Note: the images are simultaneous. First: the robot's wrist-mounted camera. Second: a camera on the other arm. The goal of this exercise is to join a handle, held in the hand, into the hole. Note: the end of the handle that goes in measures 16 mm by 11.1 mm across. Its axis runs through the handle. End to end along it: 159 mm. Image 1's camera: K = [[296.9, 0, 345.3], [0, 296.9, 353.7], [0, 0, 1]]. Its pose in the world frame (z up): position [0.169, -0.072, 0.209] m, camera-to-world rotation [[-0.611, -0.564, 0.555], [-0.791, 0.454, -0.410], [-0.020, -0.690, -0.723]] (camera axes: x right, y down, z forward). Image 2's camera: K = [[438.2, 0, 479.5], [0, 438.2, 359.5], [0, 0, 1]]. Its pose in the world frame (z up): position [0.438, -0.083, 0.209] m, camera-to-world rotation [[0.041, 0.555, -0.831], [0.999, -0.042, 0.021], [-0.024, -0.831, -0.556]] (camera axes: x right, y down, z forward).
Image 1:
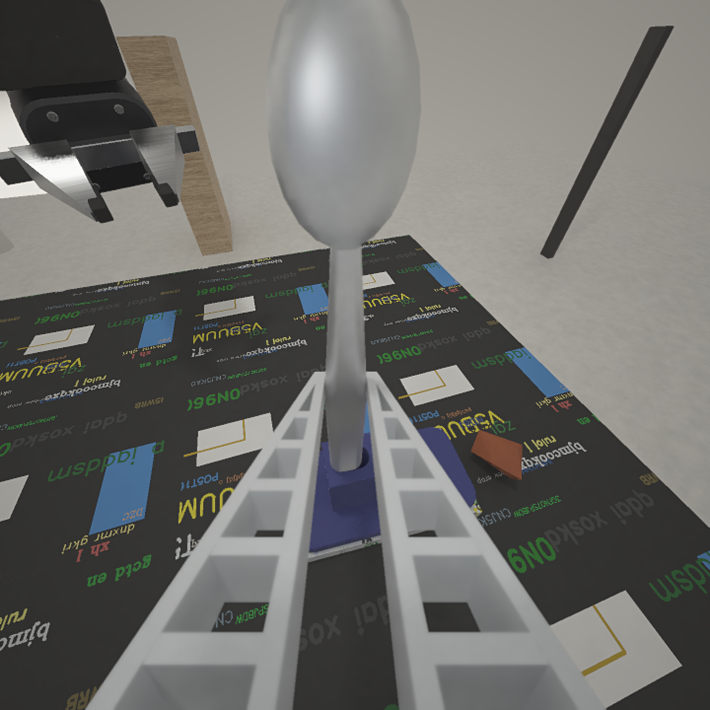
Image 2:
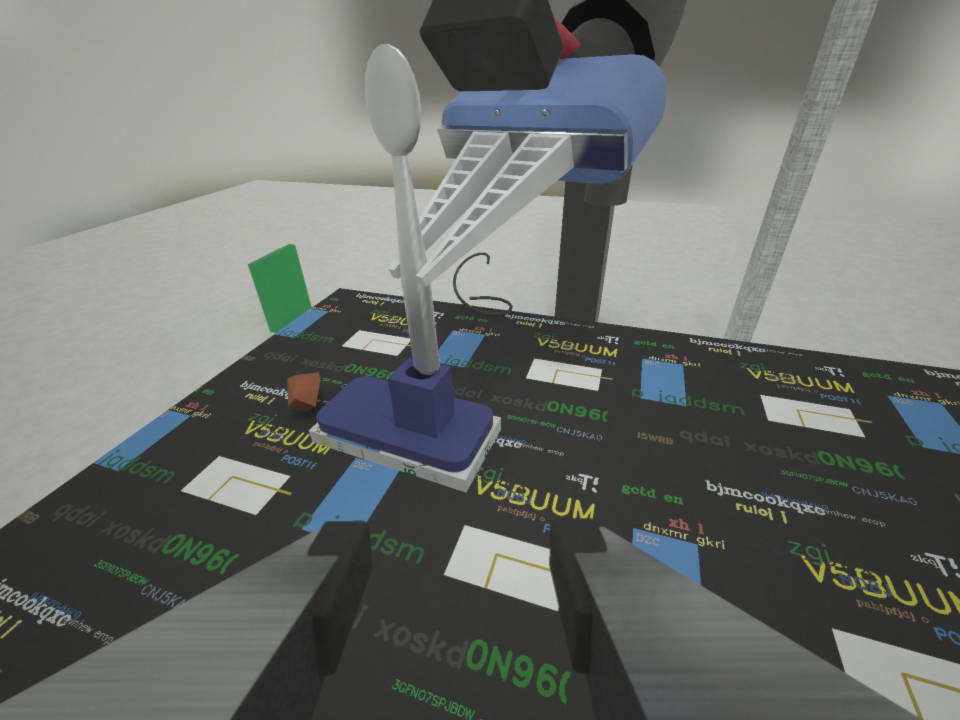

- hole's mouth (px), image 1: x=352, y=457
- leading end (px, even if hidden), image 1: x=345, y=463
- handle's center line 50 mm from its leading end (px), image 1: x=345, y=409
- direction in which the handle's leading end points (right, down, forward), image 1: [0.00, 0.69, 0.72]
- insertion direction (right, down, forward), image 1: [0.02, 0.69, 0.72]
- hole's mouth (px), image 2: x=419, y=372
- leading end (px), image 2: x=427, y=371
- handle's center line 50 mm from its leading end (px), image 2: x=417, y=294
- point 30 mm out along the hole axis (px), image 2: x=414, y=328
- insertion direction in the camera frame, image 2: [0.02, 0.83, 0.56]
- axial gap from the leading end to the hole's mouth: 0 mm
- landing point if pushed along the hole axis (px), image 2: x=427, y=371
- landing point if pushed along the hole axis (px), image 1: x=345, y=463

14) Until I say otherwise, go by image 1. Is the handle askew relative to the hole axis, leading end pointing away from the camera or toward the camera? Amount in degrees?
0°

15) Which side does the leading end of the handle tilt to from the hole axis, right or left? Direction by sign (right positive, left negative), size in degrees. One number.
-1

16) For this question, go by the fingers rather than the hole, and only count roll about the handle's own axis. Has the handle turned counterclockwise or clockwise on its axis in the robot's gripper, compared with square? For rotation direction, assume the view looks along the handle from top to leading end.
counterclockwise

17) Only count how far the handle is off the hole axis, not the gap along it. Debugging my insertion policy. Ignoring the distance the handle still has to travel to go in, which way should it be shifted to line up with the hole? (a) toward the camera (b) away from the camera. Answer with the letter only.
b
